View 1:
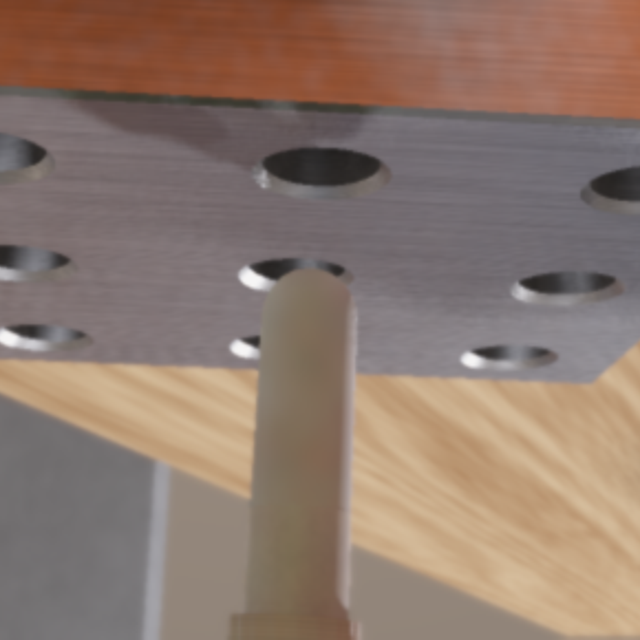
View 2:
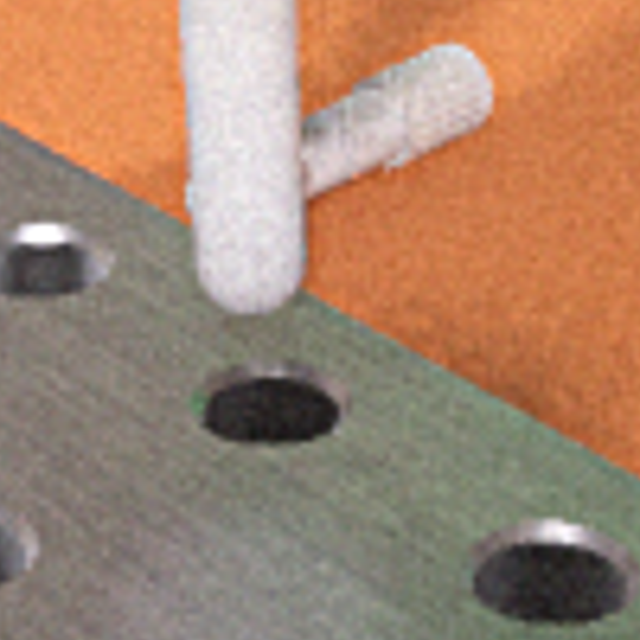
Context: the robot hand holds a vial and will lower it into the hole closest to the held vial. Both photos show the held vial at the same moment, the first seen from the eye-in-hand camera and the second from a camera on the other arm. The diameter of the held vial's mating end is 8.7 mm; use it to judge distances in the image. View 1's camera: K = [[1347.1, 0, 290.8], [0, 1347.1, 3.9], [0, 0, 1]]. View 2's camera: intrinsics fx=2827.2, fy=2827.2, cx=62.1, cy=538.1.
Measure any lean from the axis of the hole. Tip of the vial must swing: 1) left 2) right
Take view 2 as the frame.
1

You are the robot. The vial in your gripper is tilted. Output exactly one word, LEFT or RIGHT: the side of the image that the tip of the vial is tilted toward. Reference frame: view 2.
RIGHT

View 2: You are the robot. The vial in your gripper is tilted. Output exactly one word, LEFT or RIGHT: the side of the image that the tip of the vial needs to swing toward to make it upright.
LEFT

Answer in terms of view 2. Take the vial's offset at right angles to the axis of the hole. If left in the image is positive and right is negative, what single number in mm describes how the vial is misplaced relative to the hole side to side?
+1.4 mm

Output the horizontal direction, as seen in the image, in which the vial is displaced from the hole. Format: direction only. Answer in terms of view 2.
left

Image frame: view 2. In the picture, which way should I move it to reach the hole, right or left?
right
